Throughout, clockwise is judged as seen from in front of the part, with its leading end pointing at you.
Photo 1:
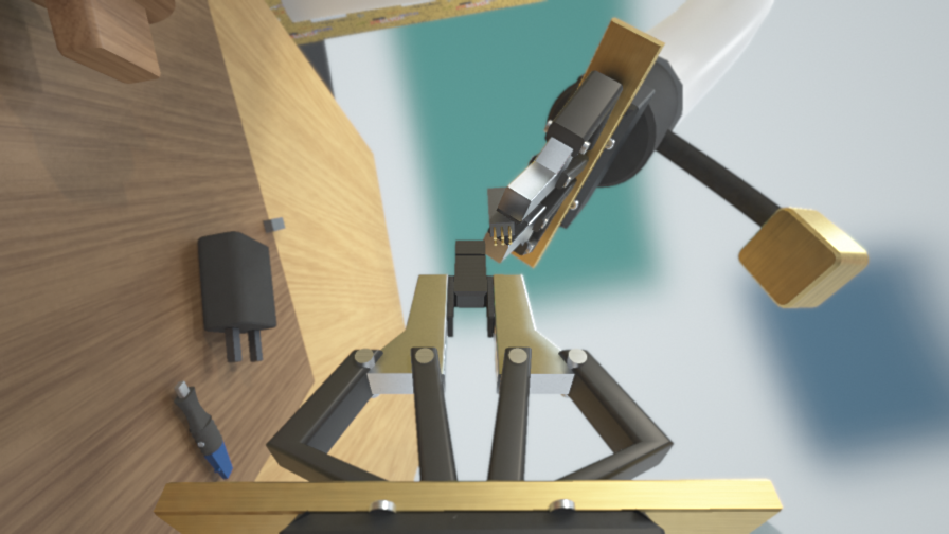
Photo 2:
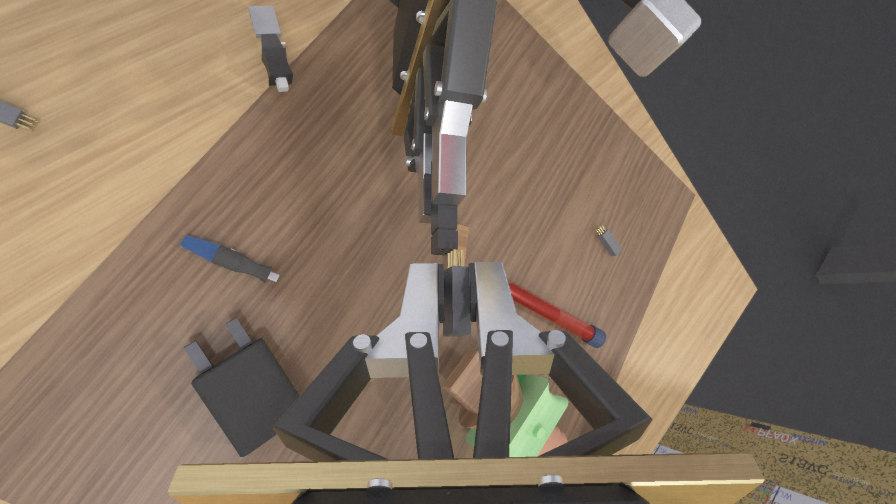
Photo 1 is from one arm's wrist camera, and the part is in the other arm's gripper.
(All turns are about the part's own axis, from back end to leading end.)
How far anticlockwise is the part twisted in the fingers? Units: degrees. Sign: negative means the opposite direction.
23
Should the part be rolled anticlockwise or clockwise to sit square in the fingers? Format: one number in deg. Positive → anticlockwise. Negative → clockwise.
-23
